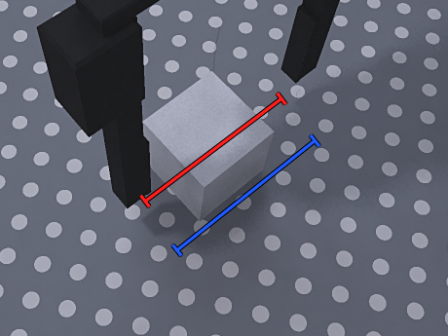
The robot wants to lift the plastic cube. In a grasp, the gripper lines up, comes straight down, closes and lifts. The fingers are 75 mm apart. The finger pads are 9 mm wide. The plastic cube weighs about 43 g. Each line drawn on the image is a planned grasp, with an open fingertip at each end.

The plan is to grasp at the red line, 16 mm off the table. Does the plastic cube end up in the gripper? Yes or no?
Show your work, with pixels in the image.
Open fingertips: (145, 201) and (281, 98)
Way in: clear.
The fingers overlap it by 21 mm from their tips.
Width at the pads: 35 mm
Once gripped, the pads press on it head-on.
Weight: about 43 g
Center of mass: (205, 147), 2 mm horizontally from the middle of where it's gripped
The pads can hold that.
Answer: Yes
